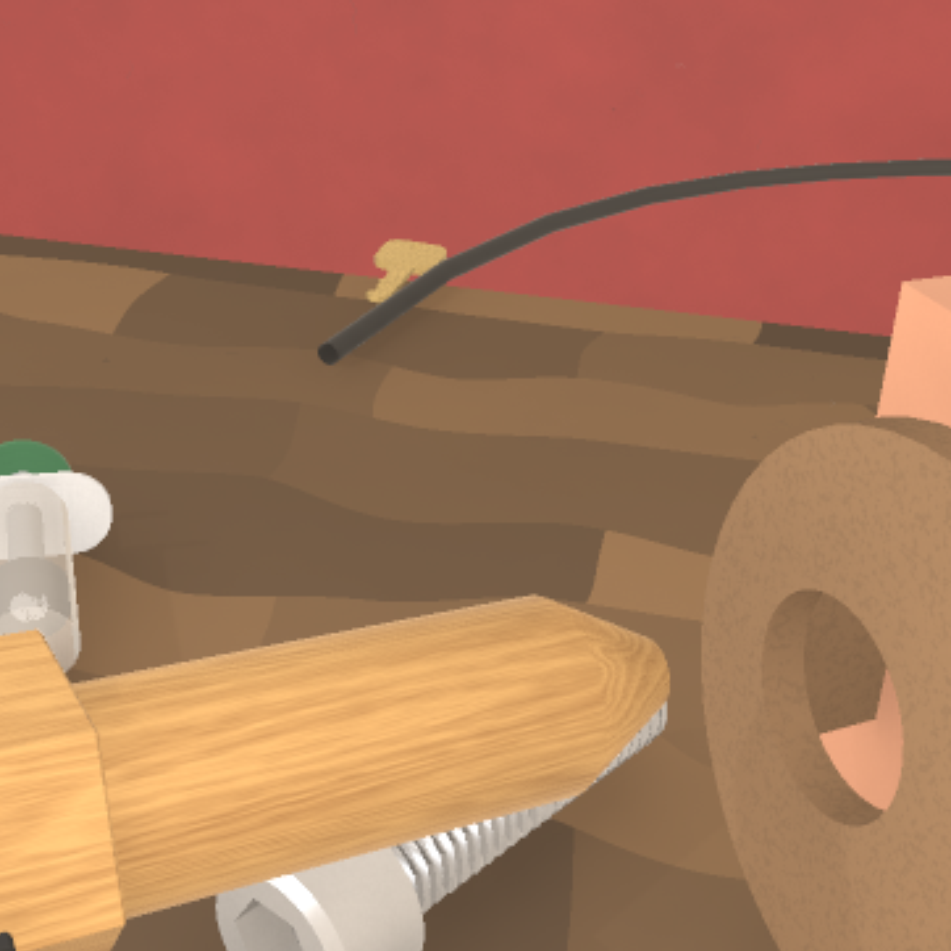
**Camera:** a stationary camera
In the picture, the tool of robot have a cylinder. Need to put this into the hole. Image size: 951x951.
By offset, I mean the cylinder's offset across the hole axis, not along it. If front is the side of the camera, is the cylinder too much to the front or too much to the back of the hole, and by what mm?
Too much to the back, 13.7 mm.

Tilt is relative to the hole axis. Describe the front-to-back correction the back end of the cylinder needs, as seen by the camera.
Leaning away from the camera

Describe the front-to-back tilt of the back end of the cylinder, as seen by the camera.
Leaning toward the camera

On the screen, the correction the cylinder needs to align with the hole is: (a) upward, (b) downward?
(b) downward
